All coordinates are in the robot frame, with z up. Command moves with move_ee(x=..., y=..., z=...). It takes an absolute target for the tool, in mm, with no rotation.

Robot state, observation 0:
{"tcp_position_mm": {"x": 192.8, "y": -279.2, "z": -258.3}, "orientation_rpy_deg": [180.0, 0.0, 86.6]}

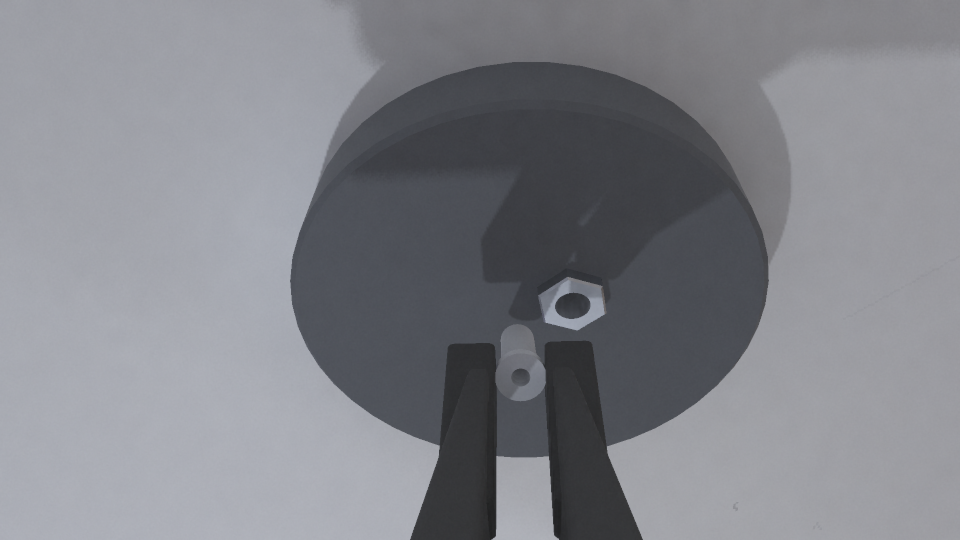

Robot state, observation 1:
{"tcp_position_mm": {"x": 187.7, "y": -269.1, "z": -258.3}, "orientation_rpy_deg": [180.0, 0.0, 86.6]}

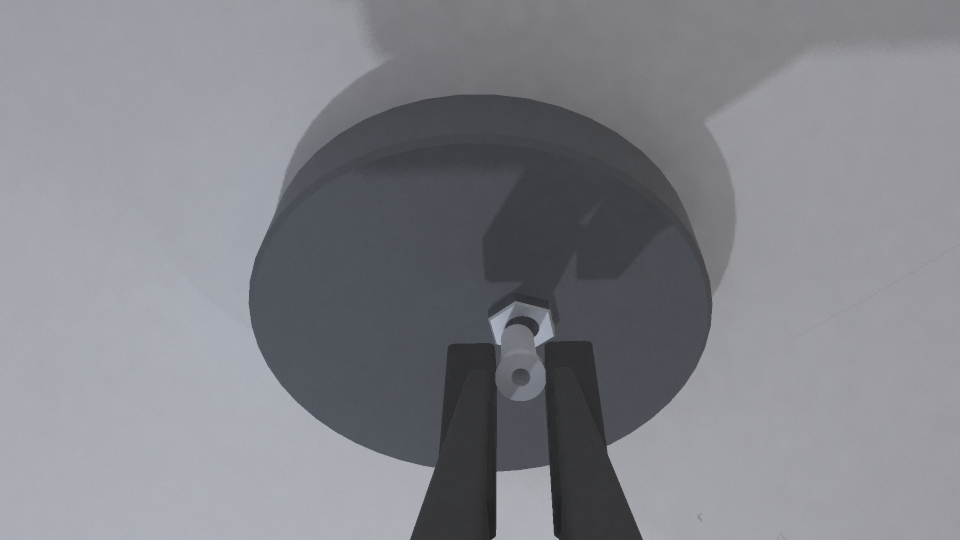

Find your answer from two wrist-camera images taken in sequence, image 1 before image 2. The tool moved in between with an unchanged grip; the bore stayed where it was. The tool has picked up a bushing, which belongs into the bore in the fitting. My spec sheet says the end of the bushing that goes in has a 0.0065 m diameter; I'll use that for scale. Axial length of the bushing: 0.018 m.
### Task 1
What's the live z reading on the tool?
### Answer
-258.3

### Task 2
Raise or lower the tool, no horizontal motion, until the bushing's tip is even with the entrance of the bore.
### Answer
move_ee(x=187.7, y=-269.1, z=-259.8)

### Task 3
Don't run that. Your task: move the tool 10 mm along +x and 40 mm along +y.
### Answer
move_ee(x=197.7, y=-229.1, z=-258.3)

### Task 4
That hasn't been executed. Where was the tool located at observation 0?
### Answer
{"x": 192.8, "y": -279.2, "z": -258.3}
